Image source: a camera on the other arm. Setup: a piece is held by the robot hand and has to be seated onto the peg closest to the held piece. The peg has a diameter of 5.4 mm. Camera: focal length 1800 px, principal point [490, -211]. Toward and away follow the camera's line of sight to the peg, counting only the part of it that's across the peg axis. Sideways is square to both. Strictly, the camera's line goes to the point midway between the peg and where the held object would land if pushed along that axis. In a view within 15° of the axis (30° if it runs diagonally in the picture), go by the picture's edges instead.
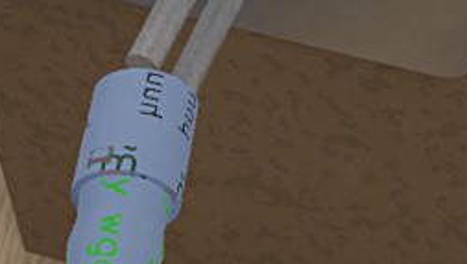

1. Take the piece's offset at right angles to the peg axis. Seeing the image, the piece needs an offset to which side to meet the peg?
The left

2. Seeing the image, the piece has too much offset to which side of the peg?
The right

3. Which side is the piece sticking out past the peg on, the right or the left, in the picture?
right

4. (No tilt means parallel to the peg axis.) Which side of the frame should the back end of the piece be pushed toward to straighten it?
Left

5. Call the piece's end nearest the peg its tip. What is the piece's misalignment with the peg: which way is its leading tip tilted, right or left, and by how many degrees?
Left, 13 degrees

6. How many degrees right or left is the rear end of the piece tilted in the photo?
13° right.
